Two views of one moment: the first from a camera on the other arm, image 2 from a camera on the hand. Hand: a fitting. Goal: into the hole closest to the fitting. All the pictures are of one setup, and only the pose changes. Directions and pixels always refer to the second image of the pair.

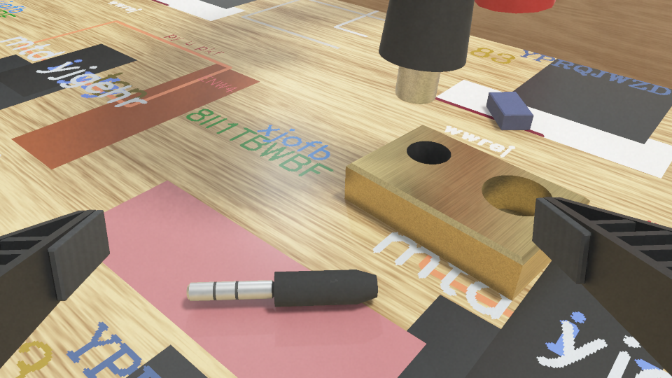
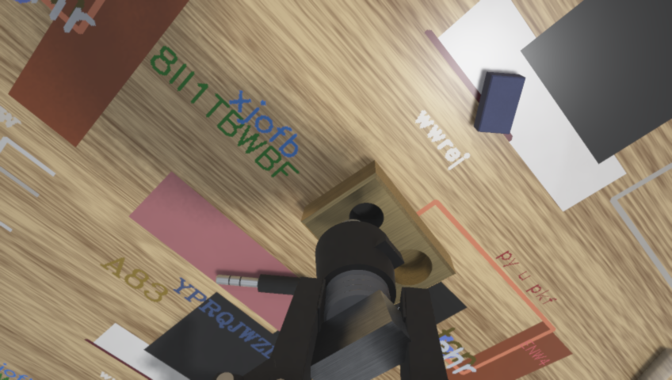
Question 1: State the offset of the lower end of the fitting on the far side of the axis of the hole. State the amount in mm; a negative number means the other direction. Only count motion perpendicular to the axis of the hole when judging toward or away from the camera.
-6.1
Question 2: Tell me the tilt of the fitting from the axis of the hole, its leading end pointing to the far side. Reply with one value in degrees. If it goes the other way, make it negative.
2
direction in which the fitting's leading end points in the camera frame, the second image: [0.00, -0.44, 0.90]
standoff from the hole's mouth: 25.0 mm

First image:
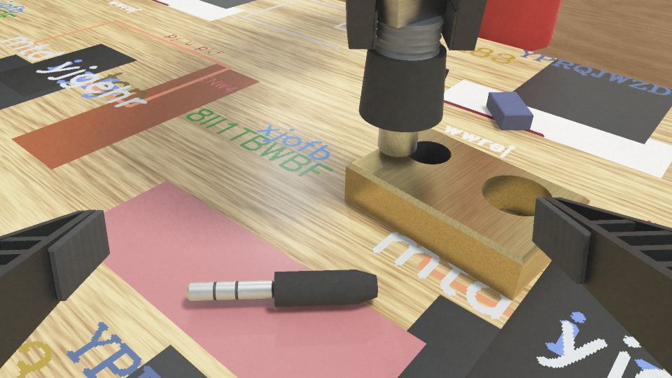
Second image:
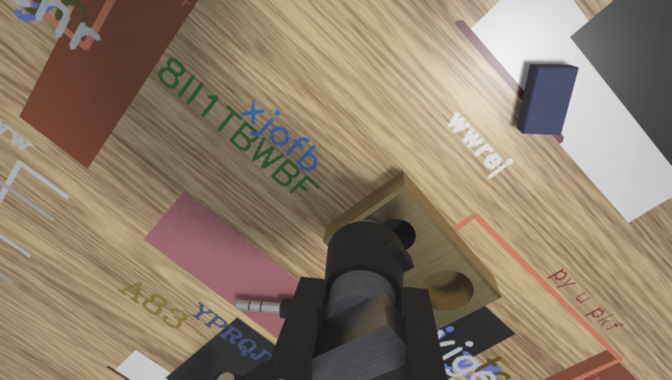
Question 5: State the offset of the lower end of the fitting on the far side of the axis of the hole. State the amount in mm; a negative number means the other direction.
-2.0
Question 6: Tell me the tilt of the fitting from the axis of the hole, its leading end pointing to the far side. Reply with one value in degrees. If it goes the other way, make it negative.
0
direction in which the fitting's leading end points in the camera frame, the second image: [0.12, -0.44, 0.89]
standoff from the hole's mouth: 2.0 mm

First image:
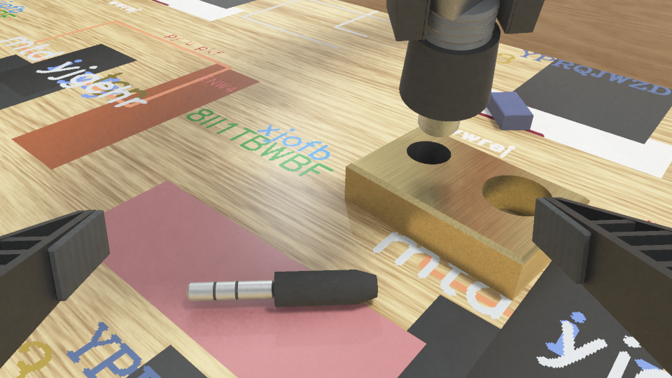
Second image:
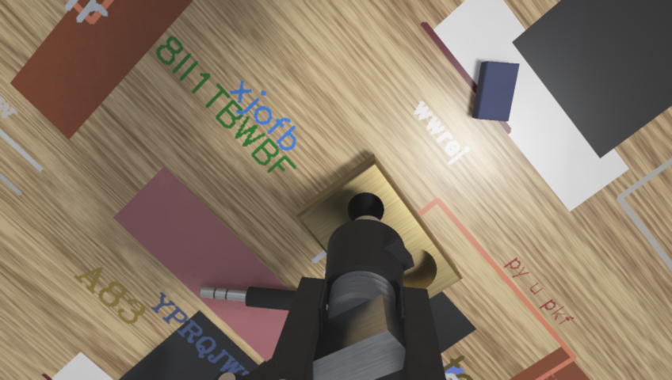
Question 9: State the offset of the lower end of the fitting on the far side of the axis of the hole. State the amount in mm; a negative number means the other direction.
4.7
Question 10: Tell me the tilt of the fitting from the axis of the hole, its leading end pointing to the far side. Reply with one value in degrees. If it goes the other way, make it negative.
-14
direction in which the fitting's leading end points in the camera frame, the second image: [0.12, -0.48, 0.87]
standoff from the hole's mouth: 17.1 mm
